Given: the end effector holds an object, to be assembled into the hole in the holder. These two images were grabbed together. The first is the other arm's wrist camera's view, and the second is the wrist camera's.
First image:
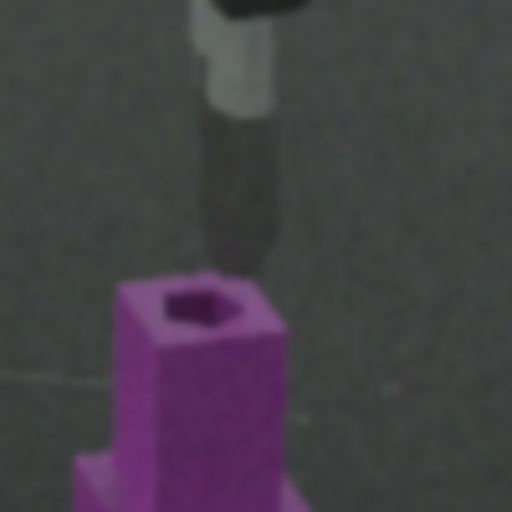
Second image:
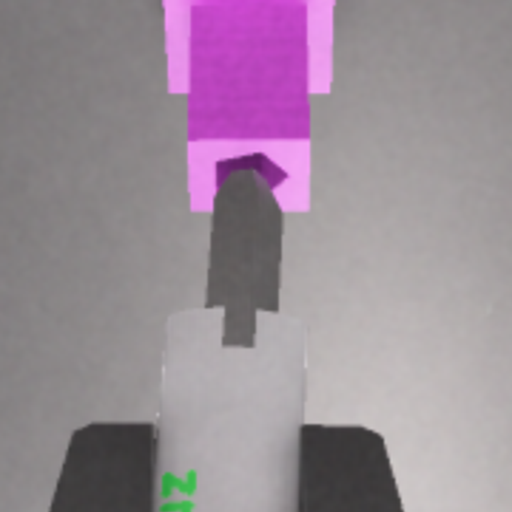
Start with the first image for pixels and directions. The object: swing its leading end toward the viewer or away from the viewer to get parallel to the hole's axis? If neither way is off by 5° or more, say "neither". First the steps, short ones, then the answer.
If it were straight, the object would be seen about 64° from end-on
It's seen about 66° from end-on
Its back end leans 66 - 64 = 2° away from the viewer, so its leading end points toward the viewer
Answer: neither
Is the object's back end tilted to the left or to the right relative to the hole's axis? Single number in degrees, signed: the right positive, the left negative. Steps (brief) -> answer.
Leading end at (238, 272)
10 mm back along its center line: (234, 124)
If it were straight, that would be at (242, 126)
The difference has a component of 8.7 px to the left
At about 16.17 px/mm, that's 8.7 / 16.17 = 0.5 mm
Its back end leans asin(0.5 / 10) = 3° that way, so its leading end points to the right
Answer: -3
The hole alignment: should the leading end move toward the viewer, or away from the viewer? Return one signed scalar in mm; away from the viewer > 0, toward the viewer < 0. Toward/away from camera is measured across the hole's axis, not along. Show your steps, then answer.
The first image: leading end at (238, 272), hole at (201, 307)
The second image: leading end at (247, 178), hole at (249, 176)
Let g be the gap along the axis, d the offset away from the first image's camera, and s the offset to the right in the first image
s ≈ 2.3 mm
In the first image it looks 2.2 mm out along the axis: 0.89 g + 0.45 d = 2.2
In the second image it looks -0.1 mm across the axis (right is positive): -0.95 d + 0.32 s = -0.1
Solving: g = 2.0 mm, d = 0.9 mm
Answer: -0.9
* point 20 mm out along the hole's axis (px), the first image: (209, 11)
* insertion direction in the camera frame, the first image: [-0.01, 0.95, 0.32]
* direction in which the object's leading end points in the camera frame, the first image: [0.04, 0.96, 0.28]
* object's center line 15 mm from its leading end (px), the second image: (235, 360)
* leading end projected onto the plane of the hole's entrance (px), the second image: (247, 156)
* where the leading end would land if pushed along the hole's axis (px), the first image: (237, 302)
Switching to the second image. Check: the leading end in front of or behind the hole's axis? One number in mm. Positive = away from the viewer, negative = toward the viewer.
-2.4
